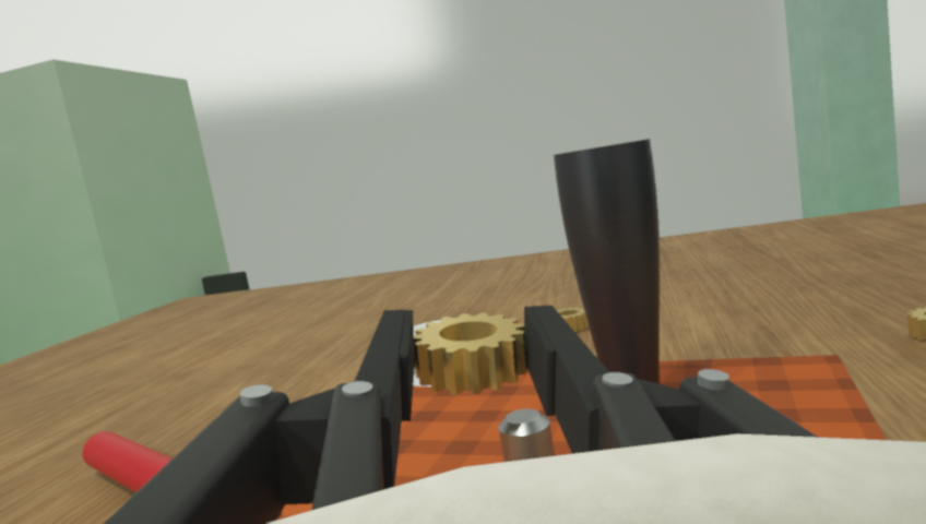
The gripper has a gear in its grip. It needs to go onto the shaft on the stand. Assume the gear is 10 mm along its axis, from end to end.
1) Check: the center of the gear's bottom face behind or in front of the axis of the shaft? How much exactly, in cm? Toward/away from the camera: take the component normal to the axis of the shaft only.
0.29 cm behind
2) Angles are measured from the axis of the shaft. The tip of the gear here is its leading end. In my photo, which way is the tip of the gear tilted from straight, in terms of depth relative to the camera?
Away from the camera
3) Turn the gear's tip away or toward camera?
toward
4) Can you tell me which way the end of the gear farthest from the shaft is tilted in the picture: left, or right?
Right
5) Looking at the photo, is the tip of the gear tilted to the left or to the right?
To the left.
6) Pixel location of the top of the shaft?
(522, 416)
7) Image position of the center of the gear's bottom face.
(471, 370)
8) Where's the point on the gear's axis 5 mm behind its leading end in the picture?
(470, 350)
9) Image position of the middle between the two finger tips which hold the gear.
(469, 335)
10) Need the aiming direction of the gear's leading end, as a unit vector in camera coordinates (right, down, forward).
[0.09, 0.97, 0.22]
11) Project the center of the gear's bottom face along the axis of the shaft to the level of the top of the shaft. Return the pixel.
(479, 418)
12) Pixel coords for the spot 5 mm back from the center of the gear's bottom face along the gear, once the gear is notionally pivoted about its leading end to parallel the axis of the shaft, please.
(468, 350)
